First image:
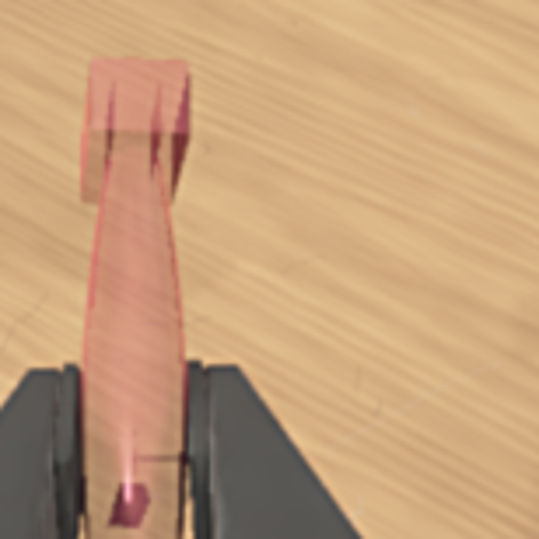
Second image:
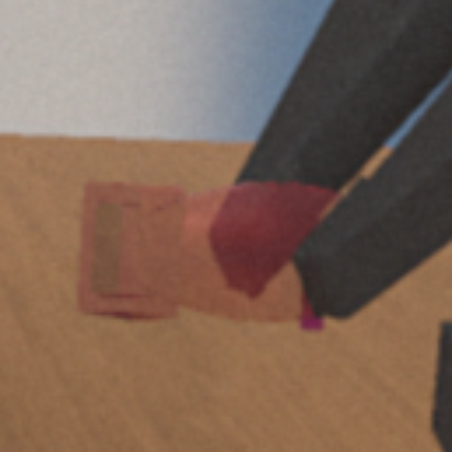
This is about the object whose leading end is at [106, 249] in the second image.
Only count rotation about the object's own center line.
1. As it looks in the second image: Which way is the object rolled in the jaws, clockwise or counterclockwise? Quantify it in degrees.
7° counterclockwise
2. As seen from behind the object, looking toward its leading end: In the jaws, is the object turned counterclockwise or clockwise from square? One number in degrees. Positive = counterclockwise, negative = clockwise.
-7
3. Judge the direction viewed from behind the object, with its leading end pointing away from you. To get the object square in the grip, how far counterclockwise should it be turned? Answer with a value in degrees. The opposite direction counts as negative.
7
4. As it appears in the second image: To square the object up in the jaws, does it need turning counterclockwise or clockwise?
Clockwise
